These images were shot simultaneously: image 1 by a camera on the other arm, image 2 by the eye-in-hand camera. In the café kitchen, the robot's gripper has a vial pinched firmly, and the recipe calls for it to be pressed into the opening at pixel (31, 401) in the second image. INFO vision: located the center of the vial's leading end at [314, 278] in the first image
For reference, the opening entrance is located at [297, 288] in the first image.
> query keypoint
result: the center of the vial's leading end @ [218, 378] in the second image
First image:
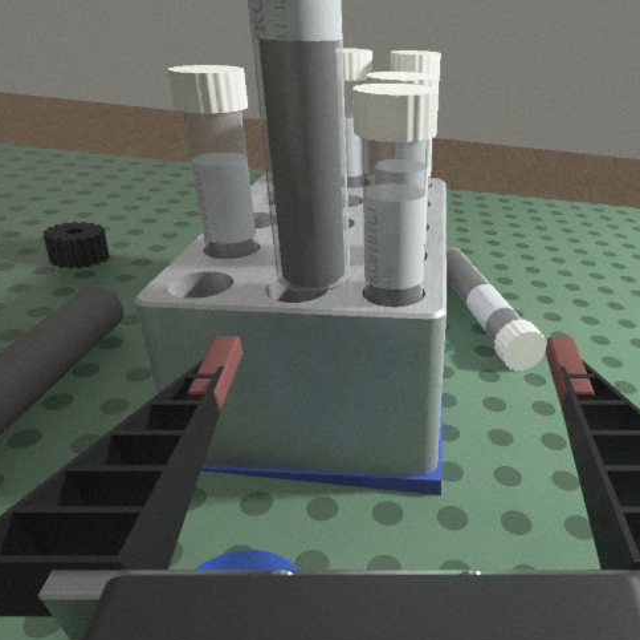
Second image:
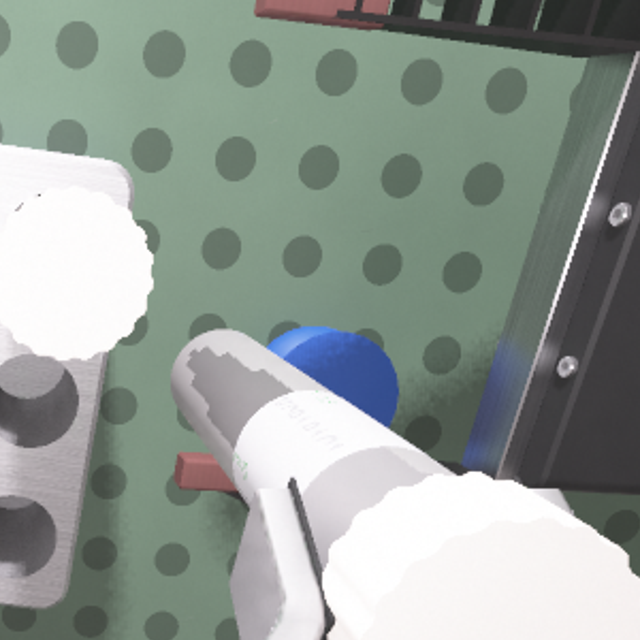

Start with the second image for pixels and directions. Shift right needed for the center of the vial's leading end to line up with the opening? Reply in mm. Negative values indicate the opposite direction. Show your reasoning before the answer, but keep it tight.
Tip at [218, 378], opening at [31, 401]
Gap along the axis ≈ 22.7 mm
Pushed straight in, it lands at [198, 359]
Its miss has a component of 165.6 px right
Scale that way ≈ 4.09 px/mm
Offset = 165.6 / 4.09 = 40.5 mm
=> -40.5

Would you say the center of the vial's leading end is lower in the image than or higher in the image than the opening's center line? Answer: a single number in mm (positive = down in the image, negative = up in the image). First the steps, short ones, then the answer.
Tip at [218, 378], opening at [31, 401]
Gap along the axis ≈ 22.7 mm
Pushed straight in, it lands at [198, 359]
Its miss has a component of 42.5 px up in the image
Scale that way ≈ 4.1 px/mm
Offset = 42.5 / 4.1 = 10.4 mm
=> -10.4
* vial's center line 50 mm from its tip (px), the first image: [301, 95]
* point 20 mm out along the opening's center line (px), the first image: [292, 237]
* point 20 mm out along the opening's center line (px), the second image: [33, 421]
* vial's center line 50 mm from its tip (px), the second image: [279, 437]
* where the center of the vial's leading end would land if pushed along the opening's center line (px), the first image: [318, 344]

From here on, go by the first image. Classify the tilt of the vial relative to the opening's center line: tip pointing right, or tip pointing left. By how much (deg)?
0 deg
